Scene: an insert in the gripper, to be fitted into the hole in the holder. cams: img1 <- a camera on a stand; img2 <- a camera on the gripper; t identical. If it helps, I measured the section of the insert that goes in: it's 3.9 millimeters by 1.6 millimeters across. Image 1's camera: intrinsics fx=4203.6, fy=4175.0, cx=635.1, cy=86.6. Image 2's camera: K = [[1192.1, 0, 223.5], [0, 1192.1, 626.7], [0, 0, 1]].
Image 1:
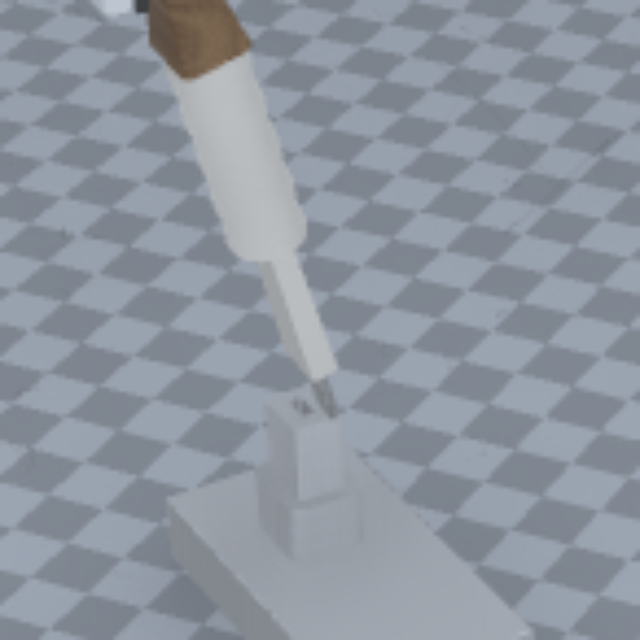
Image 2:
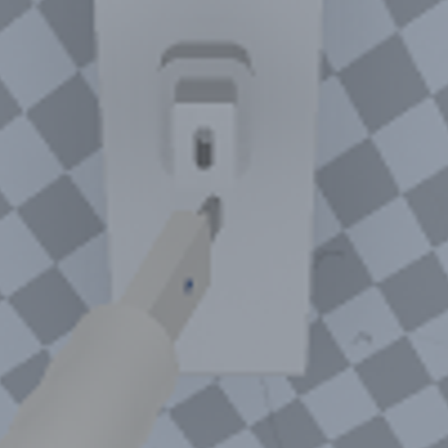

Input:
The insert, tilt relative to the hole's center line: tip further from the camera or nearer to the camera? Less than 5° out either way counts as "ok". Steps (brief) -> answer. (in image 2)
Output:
Tip at (217, 206)
30 mm back along its center line: (129, 351)
If it were straight, that would be at (216, 320)
The difference has a component of 39.3 px further from the camera
At about 11.02 px/mm, that's 39.3 / 11.02 = 3.6 mm
Its back end leans asin(3.6 / 30) = 7° that way, so its tip points nearer to the camera
Answer: nearer

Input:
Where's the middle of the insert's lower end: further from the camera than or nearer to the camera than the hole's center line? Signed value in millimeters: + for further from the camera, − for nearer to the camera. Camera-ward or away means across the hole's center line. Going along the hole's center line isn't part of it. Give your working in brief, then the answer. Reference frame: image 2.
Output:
Image 2: tip at (217, 206), hole at (204, 148)
Image 1: tip at (330, 414), hole at (301, 407)
Let g be the gap along the axis, d the offset away from image 2's camera, and s the offset to the right in image 2
s ≈ 1.6 mm
In image 2 it looks 5.6 mm out along the axis: 0.26 g + 0.96 d - 0.02 s = 5.6
In image 1 it looks -1.2 mm out along the axis: 0.85 g - 0.49 d + 0.2 s = -1.2
Solving: g = 1.4 mm, d = 5.5 mm
Answer: 5.5

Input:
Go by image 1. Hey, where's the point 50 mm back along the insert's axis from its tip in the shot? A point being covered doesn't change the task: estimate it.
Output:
(226, 117)

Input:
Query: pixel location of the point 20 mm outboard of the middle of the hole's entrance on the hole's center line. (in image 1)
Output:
(290, 268)

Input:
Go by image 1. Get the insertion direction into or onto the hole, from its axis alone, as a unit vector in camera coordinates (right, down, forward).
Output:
[0.03, 0.88, 0.47]

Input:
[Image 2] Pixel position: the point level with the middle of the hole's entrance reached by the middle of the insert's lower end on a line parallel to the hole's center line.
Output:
(217, 202)

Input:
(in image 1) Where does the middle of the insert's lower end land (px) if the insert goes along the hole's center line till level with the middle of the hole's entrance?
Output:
(331, 424)
